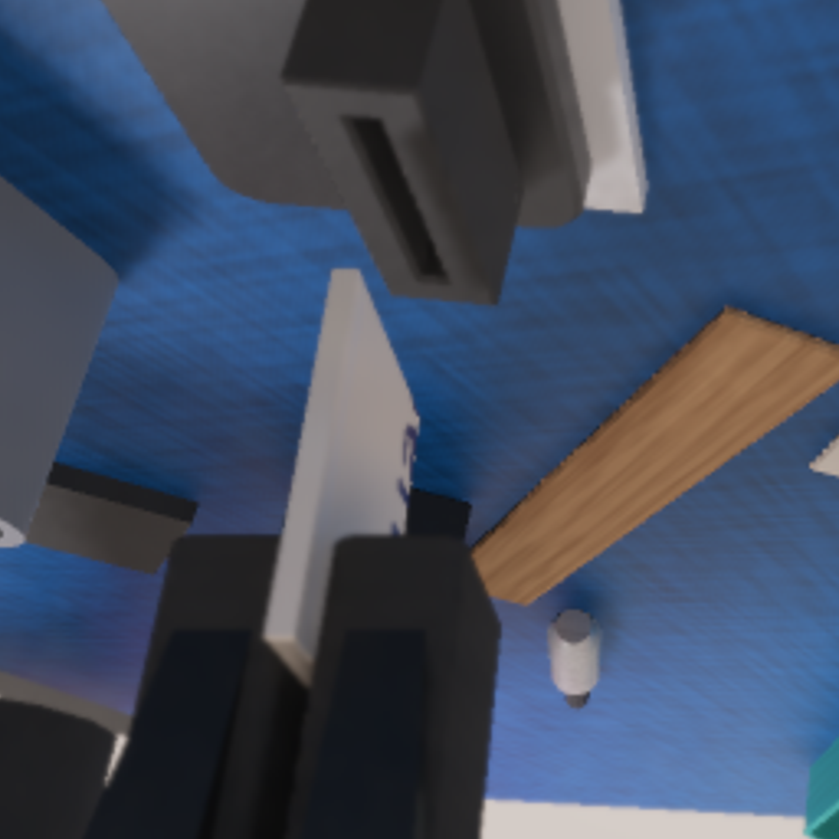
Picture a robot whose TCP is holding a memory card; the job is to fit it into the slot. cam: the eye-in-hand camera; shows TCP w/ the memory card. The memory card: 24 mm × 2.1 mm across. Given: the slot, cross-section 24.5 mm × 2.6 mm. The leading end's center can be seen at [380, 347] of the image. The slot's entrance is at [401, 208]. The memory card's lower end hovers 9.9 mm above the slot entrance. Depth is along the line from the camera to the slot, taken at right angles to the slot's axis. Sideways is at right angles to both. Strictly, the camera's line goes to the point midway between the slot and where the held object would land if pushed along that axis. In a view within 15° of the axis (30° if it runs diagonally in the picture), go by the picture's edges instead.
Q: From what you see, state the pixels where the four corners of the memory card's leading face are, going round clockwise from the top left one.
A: [332, 266], [358, 266], [420, 414], [398, 414]

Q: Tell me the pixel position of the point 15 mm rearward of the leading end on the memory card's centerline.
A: [356, 498]

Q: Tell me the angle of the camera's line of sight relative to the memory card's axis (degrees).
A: 58.3 deg

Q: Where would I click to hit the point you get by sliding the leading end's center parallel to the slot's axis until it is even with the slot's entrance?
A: [405, 252]

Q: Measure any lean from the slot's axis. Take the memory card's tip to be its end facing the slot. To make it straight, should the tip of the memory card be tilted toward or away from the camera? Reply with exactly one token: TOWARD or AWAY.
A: TOWARD

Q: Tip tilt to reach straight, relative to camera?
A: 7.2° toward the camera.

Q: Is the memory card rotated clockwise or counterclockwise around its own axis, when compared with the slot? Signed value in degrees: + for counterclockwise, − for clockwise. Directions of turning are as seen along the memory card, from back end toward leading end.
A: -0.9

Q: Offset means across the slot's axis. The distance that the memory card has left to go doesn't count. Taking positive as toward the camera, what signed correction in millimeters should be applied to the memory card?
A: +8 mm

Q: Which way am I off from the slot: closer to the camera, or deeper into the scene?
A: Deeper into the scene.
